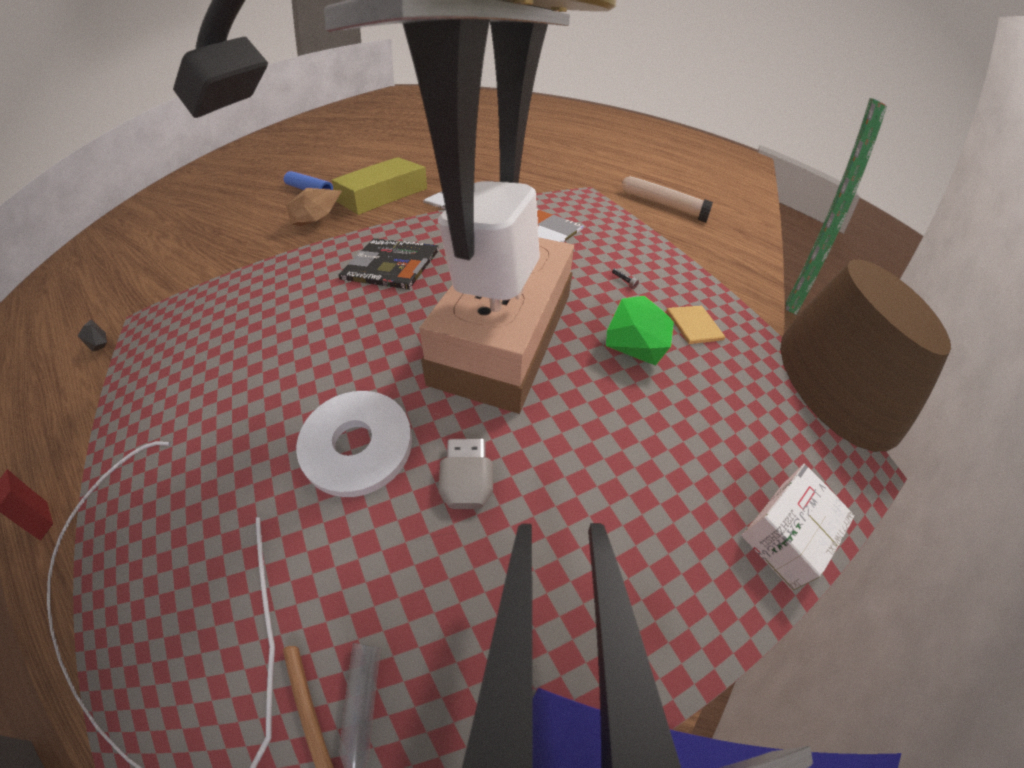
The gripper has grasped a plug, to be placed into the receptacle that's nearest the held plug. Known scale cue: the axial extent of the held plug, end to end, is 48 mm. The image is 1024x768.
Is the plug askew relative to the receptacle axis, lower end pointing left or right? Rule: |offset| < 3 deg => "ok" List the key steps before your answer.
Lower end at [501, 300]
30 mm back along its center line: [493, 241]
If it were straight, that would be at [502, 239]
The difference has a component of 9.5 px left
At about 2.63 px/mm, that's 9.5 / 2.63 = 3.6 mm
Its top leans asin(3.6 / 30) = 7° that way, so its lower end points right
Final answer: Right

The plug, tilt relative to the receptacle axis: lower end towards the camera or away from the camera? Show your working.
Lower end at [501, 300]
30 mm back along its center line: [493, 241]
If it were straight, that would be at [502, 239]
The difference has a component of 1.7 px towards the camera
At about 1.26 px/mm, that's 1.7 / 1.26 = 1.3 mm
Its top leans asin(1.3 / 30) = 2° that way, so its lower end points away from the camera
Final answer: Away

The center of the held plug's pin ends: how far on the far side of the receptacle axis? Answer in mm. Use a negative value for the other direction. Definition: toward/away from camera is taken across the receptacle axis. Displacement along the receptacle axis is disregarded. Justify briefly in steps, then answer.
Lower end at [501, 300], receptacle at [489, 303]
Gap along the axis ≈ 7.1 mm
Pushed straight in, it lands at [501, 313]
Its miss has a component of 9.8 px towards the camera
Scale that way ≈ 1.4 px/mm
Offset = 9.8 / 1.4 = 7.0 mm
Final answer: -7.0

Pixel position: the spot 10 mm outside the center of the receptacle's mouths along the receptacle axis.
[489, 285]

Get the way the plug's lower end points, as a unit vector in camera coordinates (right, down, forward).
[0.09, 0.61, 0.79]

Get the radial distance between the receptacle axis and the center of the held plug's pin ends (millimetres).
8.8 mm
